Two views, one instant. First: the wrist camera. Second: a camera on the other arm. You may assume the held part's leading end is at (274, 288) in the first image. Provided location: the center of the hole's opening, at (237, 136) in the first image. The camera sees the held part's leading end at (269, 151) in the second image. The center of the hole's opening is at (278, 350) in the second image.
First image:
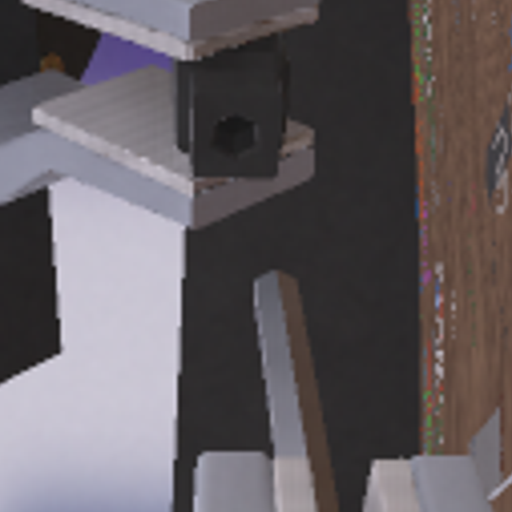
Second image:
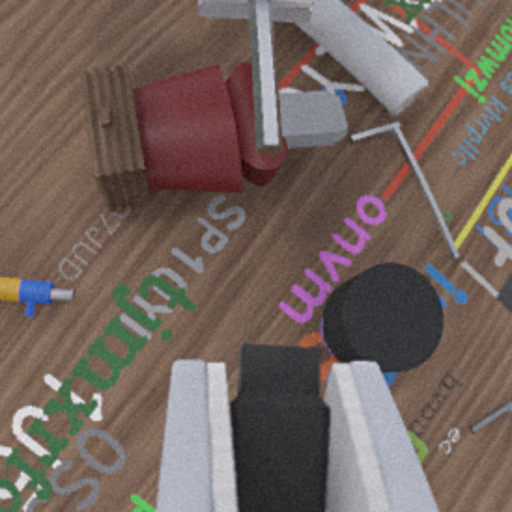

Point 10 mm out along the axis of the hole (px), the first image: (244, 183)
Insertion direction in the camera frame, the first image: [0.02, -0.71, 0.71]
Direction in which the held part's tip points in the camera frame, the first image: [0.02, -0.68, 0.74]
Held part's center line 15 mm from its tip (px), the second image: (265, 71)
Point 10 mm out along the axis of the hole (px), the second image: (280, 279)
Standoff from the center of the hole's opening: 30 mm
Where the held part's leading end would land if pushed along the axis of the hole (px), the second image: (266, 351)
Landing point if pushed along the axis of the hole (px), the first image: (247, 124)

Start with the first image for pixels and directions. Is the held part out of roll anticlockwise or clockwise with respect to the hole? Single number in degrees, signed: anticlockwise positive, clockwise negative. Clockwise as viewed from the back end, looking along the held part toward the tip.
3

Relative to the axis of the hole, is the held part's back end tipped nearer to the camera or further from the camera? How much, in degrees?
2° nearer

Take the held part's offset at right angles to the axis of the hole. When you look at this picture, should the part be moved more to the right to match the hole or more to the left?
left

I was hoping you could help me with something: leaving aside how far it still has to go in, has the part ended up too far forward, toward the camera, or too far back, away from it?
forward

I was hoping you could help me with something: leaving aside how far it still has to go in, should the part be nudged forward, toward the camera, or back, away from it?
back
